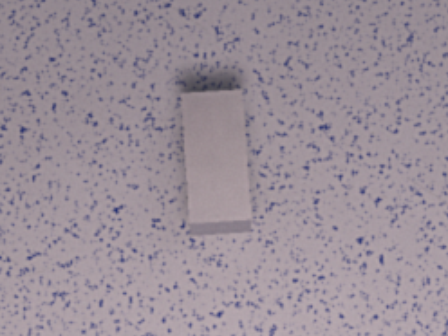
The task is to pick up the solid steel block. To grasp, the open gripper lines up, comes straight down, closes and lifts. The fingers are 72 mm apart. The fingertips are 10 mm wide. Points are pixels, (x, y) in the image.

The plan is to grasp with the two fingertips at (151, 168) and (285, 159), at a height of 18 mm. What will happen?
It's held firmly, and lifts cleanly.
